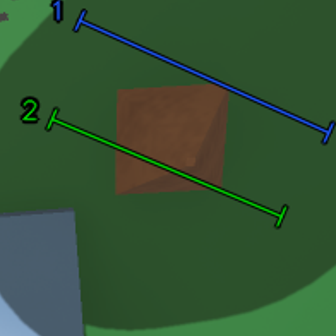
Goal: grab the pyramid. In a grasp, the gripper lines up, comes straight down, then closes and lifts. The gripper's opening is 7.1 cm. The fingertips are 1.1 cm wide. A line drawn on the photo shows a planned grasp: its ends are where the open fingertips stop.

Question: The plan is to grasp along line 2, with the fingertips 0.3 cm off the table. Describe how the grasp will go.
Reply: It slips out of the fingers as they lift.
